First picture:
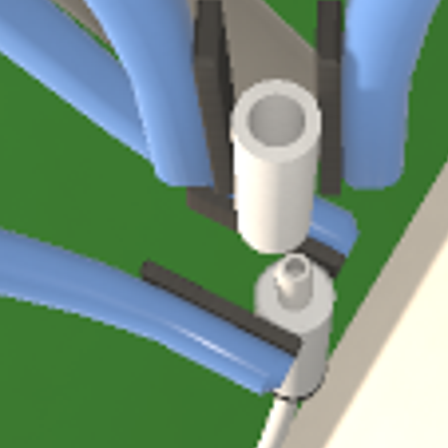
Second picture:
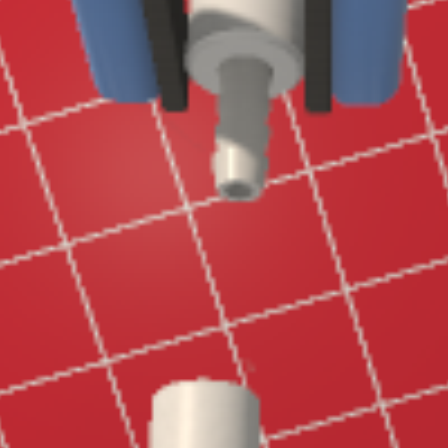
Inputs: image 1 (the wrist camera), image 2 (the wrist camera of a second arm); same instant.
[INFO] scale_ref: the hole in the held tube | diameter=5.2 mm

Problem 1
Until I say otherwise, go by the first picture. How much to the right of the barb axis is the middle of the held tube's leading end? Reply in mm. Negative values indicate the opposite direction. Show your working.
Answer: Leading end at [274, 220], barb at [295, 267]
Gap along the axis ≈ 19.0 mm
Pushed straight on, it lands at [275, 270]
Its miss has a component of 19.4 px left
Scale that way ≈ 8.12 px/mm
Offset = 19.4 / 8.12 = 2.4 mm
Answer: -2.4
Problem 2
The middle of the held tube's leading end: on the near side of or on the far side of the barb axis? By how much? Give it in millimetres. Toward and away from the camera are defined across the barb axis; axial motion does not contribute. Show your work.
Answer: The first picture: leading end at [274, 220], barb at [295, 267]
The second picture: leading end at [206, 398], barb at [239, 191]
Let g be the gap along the axis, d the offset away from the first picture's camera, and s the offset to the right in the first picture
s ≈ -2.4 mm
In the first picture it looks 5.1 mm out along the axis: 0.29 g + 0.96 d + 0.03 s = 5.1
In the second picture it looks 15.5 mm out along the axis: 0.86 g - 0.26 d + 0.43 s = 15.5
Solving: g = 19.1 mm, d = -0.4 mm
Answer: near side, 0.4 mm
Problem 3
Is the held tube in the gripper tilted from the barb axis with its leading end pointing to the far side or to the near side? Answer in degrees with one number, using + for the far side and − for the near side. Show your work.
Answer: If it were straight, the held tube would be seen about 19° from end-on
It's seen about 19° from end-on
Its rear end leans 19 - 19 = 0°
Answer: 0
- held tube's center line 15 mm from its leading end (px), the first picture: [275, 169]
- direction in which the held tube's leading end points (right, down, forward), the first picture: [-0.03, 0.33, 0.94]
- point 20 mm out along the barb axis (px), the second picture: [227, 421]
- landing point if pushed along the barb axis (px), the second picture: [220, 179]
